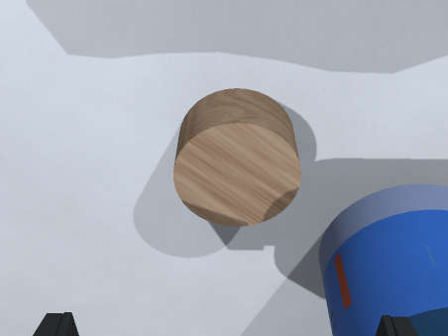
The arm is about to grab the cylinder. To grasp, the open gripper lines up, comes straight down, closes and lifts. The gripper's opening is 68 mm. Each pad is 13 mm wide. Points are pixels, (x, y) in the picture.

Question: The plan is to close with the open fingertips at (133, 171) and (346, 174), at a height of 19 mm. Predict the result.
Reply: It's held firmly, and lifts cleanly.
